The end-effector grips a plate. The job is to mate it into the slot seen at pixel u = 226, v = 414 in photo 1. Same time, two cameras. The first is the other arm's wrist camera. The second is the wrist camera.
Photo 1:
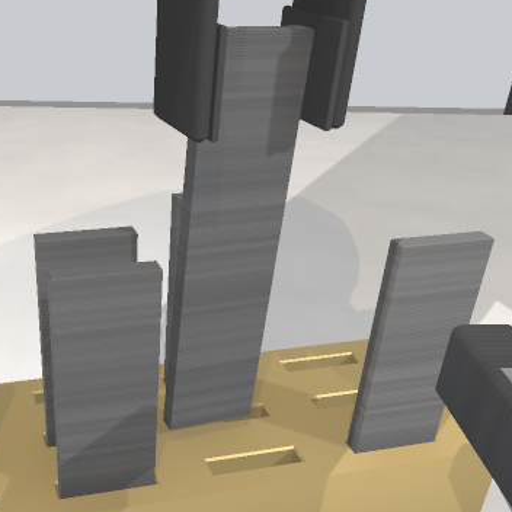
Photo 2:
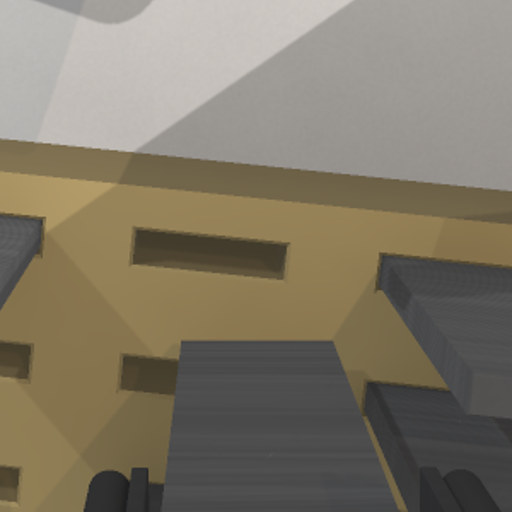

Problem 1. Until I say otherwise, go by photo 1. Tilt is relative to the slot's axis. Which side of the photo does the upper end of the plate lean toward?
The right.
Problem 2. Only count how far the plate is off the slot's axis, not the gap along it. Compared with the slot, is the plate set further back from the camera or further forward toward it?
Further forward
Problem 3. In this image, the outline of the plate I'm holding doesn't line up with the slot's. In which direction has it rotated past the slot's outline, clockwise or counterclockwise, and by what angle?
Counterclockwise, 7°.
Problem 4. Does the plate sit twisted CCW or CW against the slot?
It sits twisted 7° CCW.
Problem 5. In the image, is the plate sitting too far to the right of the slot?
No
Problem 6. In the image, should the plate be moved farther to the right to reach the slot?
Yes
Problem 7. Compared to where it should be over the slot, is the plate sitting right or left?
left
